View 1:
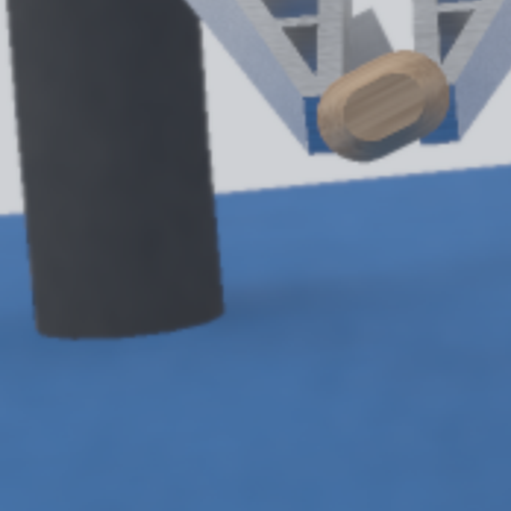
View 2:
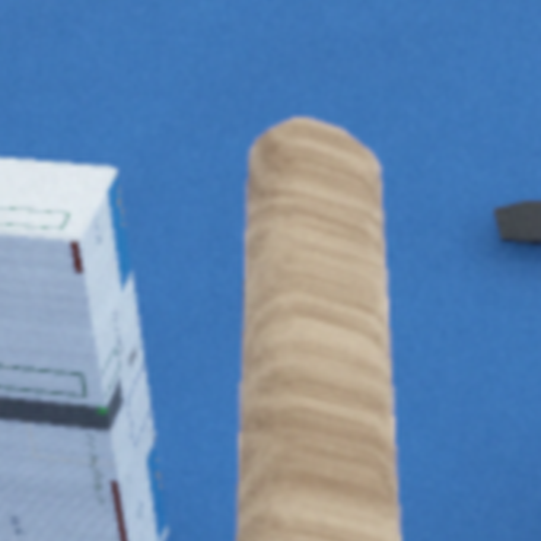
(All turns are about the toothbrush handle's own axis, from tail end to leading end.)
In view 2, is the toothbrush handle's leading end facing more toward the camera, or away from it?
away
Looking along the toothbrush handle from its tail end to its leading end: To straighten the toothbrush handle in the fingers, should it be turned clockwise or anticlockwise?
anticlockwise
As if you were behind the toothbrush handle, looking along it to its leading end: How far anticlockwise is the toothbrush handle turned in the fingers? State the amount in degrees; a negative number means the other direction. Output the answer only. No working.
-22
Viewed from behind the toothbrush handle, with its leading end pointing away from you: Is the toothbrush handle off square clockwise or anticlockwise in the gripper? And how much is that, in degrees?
clockwise, 22°
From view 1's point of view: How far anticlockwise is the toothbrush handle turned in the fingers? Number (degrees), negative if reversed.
+22
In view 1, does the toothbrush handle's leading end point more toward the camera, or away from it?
toward
